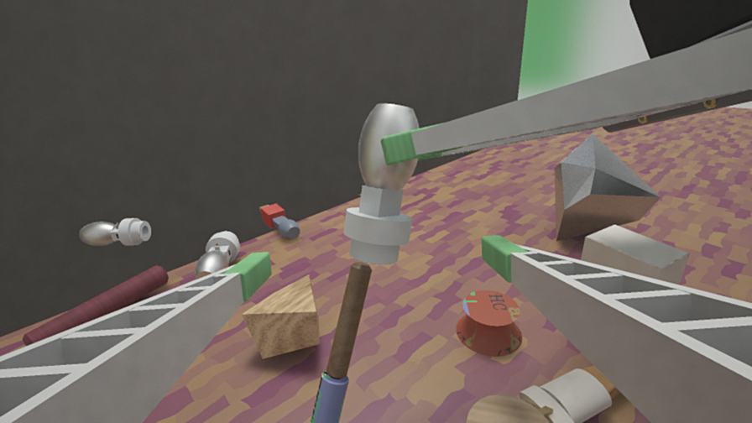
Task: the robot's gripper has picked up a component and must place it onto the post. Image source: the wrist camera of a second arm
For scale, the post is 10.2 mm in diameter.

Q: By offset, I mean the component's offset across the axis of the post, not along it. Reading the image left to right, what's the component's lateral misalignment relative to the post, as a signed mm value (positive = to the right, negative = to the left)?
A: +4.1 mm
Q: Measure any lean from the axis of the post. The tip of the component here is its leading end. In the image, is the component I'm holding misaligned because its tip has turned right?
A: Yes
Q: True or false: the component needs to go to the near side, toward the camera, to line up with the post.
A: False
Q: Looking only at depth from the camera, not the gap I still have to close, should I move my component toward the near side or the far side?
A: Toward the far side.
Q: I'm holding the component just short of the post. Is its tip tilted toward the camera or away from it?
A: Away from the camera.
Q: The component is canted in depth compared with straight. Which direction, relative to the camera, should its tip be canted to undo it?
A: Toward the camera
